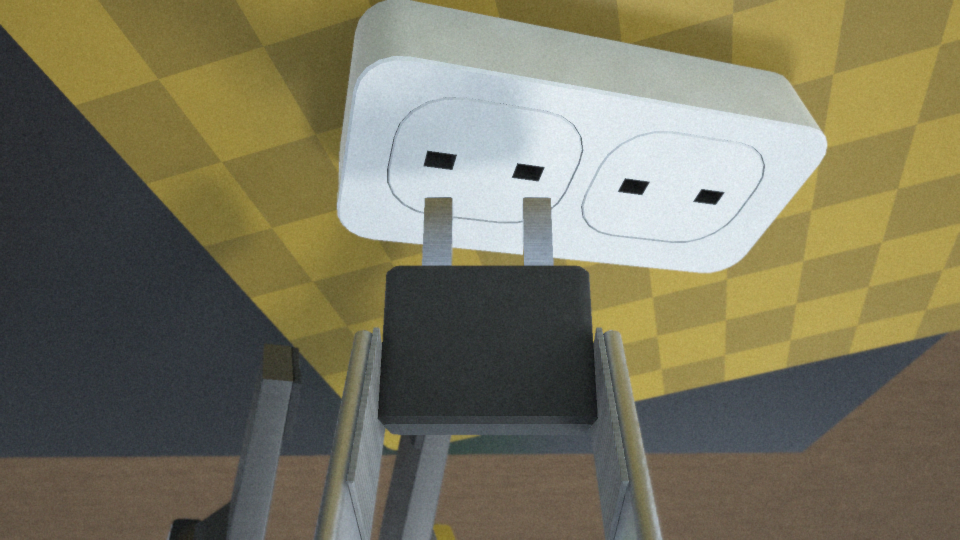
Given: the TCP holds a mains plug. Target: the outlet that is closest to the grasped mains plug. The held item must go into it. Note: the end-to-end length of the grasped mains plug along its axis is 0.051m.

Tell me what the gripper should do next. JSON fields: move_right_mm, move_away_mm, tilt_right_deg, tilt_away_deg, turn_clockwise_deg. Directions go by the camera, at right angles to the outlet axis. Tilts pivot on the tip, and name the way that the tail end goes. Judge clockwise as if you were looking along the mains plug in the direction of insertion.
{"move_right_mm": 0.6, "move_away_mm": 1.1, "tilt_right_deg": 8, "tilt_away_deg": -17, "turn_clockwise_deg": 16}
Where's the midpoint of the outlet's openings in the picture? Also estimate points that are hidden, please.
(484, 166)
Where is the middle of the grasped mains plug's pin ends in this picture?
(487, 200)
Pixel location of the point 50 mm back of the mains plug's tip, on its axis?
(487, 422)
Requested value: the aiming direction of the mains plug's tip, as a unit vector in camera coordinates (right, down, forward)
[0.00, -0.93, 0.37]
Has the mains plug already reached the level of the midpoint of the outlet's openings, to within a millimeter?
no
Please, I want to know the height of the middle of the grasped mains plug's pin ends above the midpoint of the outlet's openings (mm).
13 mm
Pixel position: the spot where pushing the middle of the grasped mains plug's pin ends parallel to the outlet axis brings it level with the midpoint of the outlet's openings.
(482, 163)
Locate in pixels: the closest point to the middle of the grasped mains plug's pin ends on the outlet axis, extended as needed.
(490, 203)
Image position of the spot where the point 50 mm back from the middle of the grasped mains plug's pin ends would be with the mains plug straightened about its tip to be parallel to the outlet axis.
(517, 393)
